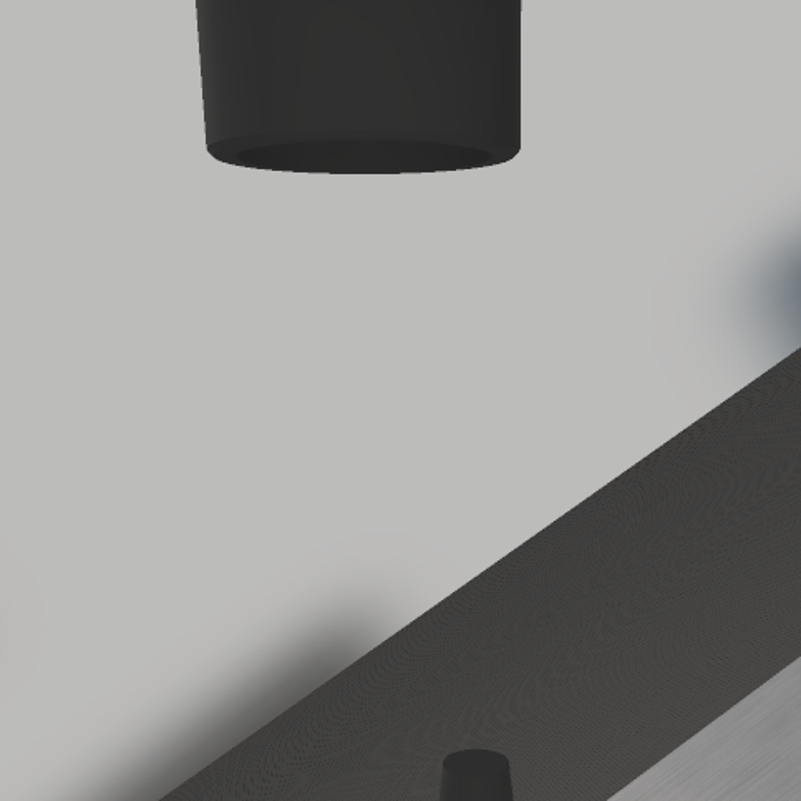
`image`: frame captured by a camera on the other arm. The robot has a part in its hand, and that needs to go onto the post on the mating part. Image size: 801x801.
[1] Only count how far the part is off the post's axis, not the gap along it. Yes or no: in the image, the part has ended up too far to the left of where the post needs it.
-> Yes
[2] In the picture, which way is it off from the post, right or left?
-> left
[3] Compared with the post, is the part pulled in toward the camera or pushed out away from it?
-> Pushed out
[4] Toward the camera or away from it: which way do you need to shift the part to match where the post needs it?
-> Toward
